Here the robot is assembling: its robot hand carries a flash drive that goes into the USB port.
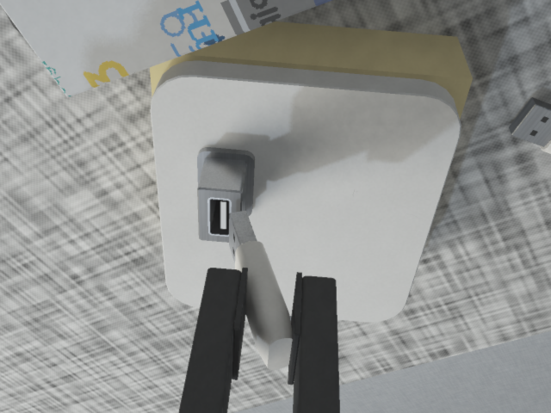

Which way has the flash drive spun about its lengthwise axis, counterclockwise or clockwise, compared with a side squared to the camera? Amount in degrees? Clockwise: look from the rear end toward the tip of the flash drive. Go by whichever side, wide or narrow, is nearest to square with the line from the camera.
14° clockwise

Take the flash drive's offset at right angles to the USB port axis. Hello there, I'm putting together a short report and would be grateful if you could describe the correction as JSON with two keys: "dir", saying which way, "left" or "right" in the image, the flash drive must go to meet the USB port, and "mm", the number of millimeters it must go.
{"dir": "left", "mm": 5.0}

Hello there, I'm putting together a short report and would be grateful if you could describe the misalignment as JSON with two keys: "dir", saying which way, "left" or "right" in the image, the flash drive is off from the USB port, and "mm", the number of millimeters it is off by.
{"dir": "right", "mm": 5.0}

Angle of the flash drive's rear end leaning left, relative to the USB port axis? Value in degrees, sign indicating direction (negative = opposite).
-20

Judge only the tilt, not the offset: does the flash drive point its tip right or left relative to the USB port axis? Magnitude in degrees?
20° left

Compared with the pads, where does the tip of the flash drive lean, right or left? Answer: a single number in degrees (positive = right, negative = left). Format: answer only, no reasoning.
-20
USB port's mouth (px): (219, 217)
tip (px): (237, 227)
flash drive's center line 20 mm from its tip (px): (257, 285)
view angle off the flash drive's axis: 47°
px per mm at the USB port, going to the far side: 2.7
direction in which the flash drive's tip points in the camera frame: [-0.28, -0.67, 0.69]
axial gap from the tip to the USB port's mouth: 2.4 mm
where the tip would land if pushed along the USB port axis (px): (238, 221)
